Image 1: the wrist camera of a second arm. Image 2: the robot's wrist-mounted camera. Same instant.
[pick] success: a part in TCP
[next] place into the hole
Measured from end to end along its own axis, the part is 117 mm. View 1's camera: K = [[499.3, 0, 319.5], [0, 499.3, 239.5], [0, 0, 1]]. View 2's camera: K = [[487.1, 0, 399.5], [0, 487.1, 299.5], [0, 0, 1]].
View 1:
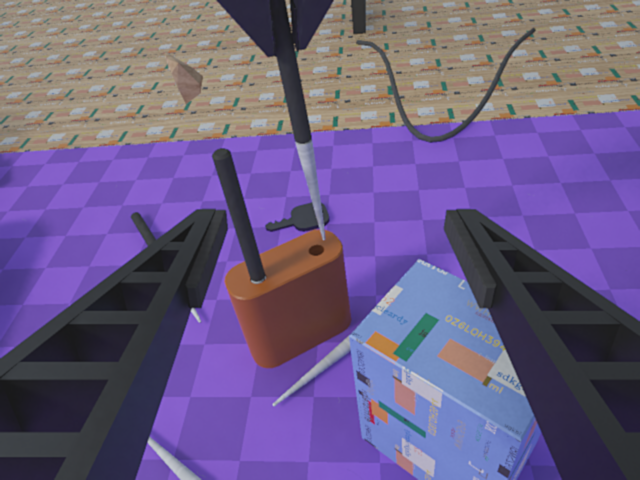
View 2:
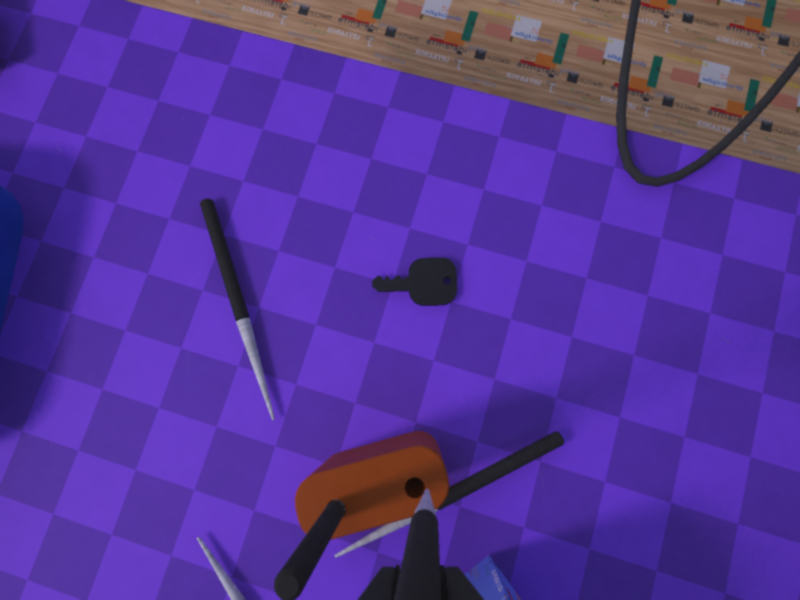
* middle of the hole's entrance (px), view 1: (316, 250)
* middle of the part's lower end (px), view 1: (324, 239)
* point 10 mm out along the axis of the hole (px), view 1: (313, 234)
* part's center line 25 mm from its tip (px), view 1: (314, 194)
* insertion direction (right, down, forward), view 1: [0.12, 0.72, 0.68]
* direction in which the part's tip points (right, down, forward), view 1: [0.16, 0.75, 0.64]
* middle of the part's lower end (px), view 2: (427, 490)
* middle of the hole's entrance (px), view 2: (414, 487)
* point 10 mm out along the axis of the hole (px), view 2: (414, 494)
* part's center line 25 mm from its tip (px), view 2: (426, 504)
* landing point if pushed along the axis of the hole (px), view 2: (426, 487)
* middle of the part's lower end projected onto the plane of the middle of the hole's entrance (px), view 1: (325, 247)
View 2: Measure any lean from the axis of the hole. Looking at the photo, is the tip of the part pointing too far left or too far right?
It's pointing too far right.
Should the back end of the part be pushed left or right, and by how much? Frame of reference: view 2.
Right, 2°
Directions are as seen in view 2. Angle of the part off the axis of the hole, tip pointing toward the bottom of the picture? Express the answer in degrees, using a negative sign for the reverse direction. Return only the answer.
+3
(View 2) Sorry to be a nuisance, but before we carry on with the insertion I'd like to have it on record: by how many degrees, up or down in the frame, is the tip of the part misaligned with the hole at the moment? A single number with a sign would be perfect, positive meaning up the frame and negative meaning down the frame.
-3°
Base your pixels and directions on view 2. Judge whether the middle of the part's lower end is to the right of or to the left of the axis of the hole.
right
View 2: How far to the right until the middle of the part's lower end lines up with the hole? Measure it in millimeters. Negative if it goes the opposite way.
-4
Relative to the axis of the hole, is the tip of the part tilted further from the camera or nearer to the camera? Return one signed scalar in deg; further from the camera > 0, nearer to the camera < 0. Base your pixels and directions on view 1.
-3
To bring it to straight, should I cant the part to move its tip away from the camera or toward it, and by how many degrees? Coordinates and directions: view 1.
Tip away from the camera, 3°
